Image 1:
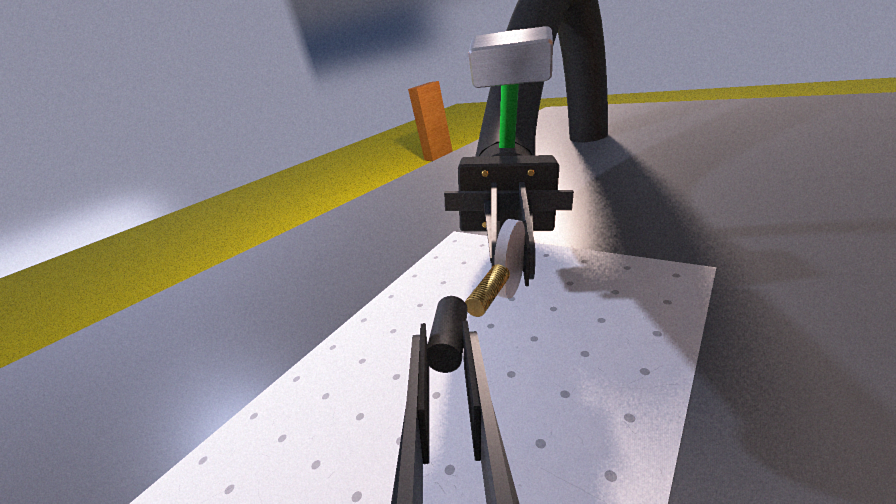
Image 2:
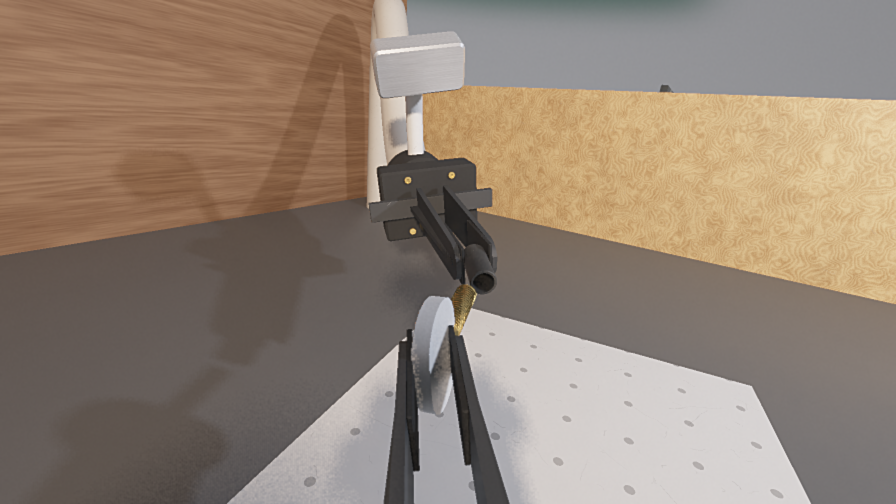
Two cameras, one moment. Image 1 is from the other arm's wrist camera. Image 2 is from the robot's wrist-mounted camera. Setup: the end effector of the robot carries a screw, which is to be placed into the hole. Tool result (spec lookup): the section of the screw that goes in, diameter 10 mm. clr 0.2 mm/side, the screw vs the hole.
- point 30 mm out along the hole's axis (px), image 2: (497, 319)
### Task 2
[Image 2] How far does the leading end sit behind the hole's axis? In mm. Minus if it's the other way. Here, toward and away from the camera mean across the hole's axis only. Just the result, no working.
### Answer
0
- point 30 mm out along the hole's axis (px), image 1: (458, 273)
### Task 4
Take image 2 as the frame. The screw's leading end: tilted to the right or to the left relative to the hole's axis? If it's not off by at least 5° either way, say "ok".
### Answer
right
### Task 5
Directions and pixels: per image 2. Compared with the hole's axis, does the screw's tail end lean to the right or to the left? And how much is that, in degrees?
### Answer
20° left
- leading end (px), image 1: (474, 307)
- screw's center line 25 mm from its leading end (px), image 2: (451, 322)
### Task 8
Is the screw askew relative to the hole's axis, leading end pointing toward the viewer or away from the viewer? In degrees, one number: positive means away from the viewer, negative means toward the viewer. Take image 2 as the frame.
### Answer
8
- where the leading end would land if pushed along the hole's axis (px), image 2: (464, 288)
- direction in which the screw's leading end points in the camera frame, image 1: [-0.47, 0.43, -0.77]
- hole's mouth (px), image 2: (483, 282)
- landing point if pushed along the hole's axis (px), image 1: (473, 313)
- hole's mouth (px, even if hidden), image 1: (452, 308)
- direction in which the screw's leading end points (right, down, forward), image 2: [0.28, -0.37, 0.88]
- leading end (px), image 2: (466, 293)
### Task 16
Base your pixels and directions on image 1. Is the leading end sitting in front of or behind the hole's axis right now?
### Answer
behind
